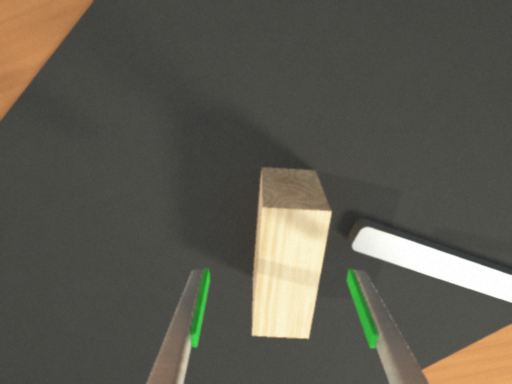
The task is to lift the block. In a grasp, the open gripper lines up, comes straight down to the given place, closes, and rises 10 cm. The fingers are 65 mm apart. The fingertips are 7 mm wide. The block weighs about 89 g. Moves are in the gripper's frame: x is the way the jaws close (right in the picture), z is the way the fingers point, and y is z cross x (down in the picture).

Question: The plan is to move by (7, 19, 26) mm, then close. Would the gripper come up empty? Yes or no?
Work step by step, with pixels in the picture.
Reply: Open fingertips: (229, 271) and (344, 272)
Their height above the table: 43 mm
Way in: clear.
The fingers overlap it by 10 mm from their tips.
Width at the pads: 33 mm
Once gripped, the pads press on it head-on.
Weight: about 89 g
Center of mass: (284, 250), 3 mm horizontally from the middle of where it's gripped
The pads can hold that.
Answer: No

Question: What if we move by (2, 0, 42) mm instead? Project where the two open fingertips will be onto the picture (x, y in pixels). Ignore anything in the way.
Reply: (221, 227) and (333, 228)

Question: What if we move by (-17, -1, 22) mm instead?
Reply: (181, 245) and (304, 246)

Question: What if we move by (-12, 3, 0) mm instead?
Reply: (183, 278) and (320, 279)

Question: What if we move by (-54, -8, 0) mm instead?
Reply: (91, 260) and (232, 261)

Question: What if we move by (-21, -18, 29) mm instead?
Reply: (175, 211) and (299, 211)

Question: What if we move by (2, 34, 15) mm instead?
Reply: (219, 305) and (337, 305)

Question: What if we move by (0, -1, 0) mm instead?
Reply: (209, 272) and (347, 273)
